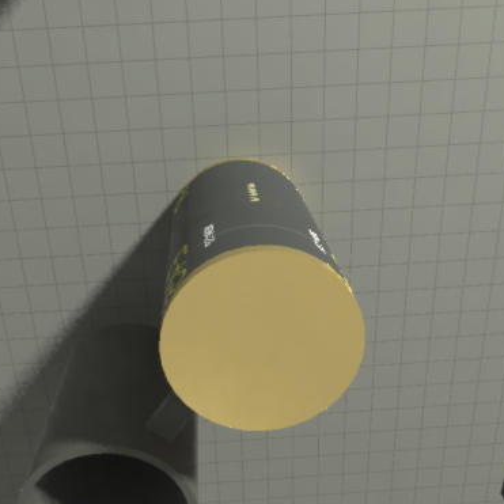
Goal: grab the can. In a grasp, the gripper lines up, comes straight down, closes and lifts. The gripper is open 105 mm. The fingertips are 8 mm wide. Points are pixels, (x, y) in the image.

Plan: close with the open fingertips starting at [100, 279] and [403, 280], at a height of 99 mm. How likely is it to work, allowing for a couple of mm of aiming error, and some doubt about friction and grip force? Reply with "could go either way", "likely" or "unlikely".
could go either way
